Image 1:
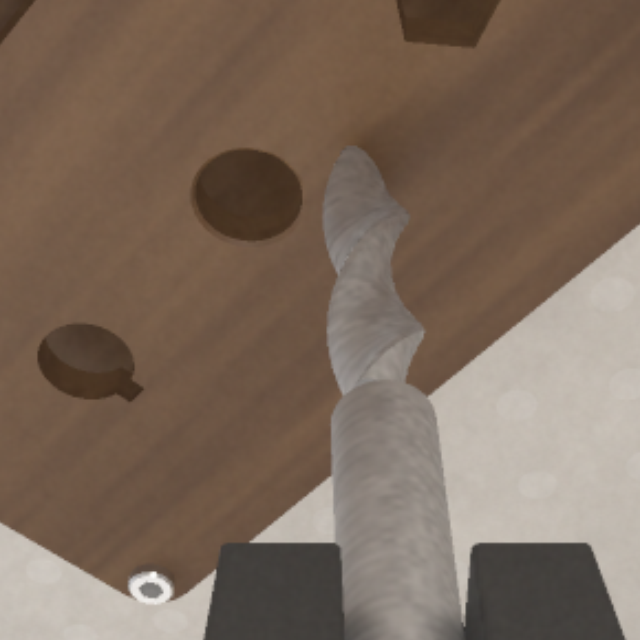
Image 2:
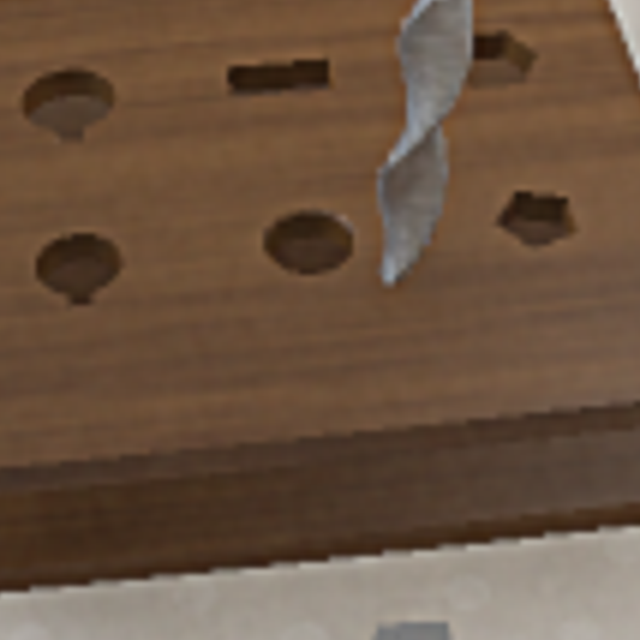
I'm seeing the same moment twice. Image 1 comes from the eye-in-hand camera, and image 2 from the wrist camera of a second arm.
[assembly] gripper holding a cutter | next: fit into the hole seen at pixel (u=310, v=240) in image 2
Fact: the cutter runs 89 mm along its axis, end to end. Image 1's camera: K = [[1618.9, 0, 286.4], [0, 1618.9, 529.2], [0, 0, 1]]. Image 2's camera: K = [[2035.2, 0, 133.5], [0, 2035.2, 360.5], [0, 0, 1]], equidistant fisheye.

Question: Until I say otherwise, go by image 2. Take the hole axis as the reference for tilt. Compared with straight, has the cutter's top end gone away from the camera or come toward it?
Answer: Away

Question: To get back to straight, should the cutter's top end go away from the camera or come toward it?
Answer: Toward

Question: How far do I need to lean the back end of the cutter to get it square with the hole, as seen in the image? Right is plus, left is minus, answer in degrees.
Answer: -6.7°

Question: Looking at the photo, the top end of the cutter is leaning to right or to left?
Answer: right

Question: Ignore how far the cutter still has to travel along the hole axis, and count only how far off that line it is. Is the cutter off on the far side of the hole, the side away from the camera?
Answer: No

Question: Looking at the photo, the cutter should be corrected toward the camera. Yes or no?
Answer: No

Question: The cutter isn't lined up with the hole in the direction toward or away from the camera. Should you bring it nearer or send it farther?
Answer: Farther

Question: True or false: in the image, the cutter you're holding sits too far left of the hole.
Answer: False

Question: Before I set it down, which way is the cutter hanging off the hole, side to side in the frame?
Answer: Right
